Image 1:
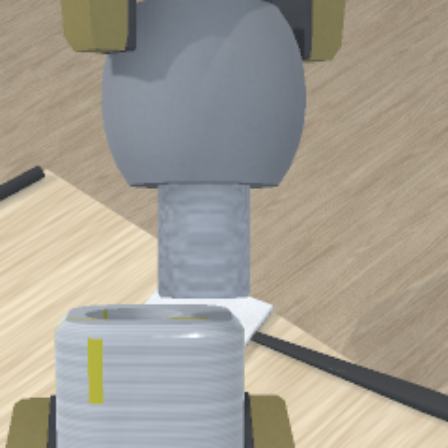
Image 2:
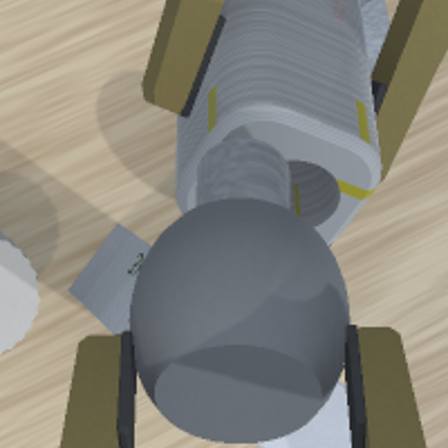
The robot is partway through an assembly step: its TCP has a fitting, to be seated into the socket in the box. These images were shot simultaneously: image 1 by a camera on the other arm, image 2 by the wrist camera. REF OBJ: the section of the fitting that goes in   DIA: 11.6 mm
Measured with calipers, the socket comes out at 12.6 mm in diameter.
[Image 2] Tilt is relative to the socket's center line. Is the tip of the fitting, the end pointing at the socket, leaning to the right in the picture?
Yes

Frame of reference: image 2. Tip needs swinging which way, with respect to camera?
Away from the camera.

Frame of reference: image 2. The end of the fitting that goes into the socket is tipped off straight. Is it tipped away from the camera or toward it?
toward

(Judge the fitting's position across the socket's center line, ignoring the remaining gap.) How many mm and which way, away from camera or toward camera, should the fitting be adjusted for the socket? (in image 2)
7.4 mm away from the camera.

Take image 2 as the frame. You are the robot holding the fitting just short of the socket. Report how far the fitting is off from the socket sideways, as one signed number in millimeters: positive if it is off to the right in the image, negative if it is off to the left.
-6.0 mm
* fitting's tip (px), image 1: (204, 296)
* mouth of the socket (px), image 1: (133, 313)
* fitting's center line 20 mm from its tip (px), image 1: (203, 136)
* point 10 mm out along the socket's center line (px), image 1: (132, 235)
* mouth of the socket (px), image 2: (292, 197)
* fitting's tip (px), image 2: (243, 169)
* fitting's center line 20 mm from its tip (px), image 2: (240, 291)
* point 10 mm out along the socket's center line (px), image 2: (295, 250)
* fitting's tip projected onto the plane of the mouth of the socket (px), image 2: (243, 156)
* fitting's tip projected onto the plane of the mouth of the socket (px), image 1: (204, 316)
